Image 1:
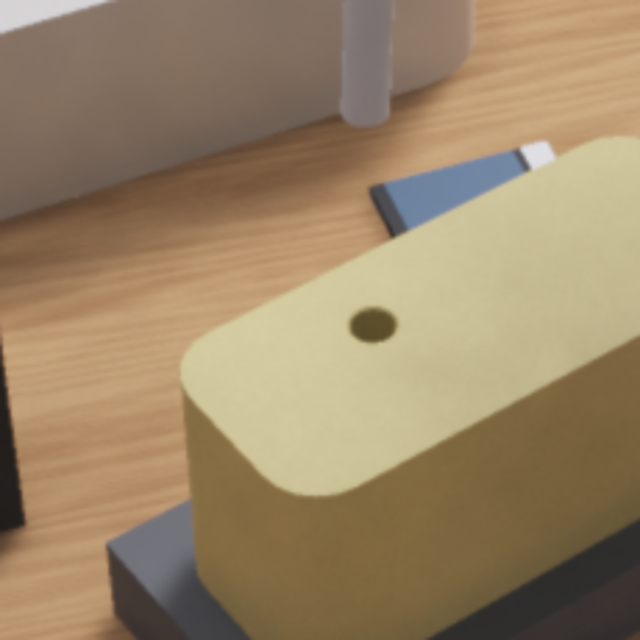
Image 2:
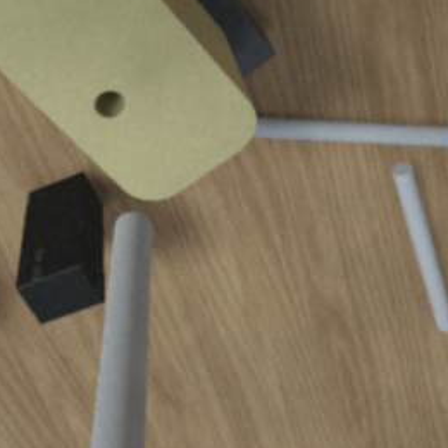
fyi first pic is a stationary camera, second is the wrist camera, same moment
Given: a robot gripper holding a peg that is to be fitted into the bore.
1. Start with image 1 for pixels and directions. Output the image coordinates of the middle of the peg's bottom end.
(365, 112)
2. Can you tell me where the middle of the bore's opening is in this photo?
(372, 324)
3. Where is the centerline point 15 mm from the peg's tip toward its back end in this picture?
(368, 17)
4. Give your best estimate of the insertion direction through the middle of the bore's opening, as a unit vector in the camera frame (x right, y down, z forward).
[-0.03, 0.68, 0.73]
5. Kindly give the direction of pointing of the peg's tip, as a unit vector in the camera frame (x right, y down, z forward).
[-0.07, 0.74, 0.67]
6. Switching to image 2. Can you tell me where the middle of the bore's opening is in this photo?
(110, 105)
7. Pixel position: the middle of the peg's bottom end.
(133, 227)
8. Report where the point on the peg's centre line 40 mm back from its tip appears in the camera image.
(119, 430)
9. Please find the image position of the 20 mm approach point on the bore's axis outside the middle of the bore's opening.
(112, 155)
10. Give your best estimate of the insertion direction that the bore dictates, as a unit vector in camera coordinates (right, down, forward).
[-0.03, -0.48, 0.87]
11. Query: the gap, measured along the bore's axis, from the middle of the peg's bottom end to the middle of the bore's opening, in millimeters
42.3 mm
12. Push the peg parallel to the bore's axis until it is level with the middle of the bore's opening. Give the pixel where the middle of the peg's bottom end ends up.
(124, 105)
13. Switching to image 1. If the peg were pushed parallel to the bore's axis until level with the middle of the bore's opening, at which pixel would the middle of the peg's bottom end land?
(370, 340)
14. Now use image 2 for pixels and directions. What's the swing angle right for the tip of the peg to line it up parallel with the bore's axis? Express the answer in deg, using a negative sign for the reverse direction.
-5
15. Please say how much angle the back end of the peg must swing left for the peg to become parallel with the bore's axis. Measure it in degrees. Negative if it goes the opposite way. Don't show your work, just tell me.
-5
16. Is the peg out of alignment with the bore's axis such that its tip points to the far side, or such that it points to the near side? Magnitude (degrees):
far side, 2°
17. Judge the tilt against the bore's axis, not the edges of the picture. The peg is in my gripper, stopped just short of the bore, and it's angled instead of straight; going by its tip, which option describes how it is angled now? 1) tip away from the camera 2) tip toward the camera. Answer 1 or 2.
1
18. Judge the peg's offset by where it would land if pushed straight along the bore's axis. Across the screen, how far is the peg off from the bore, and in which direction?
3.0 mm to the right
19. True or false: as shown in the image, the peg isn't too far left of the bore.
True
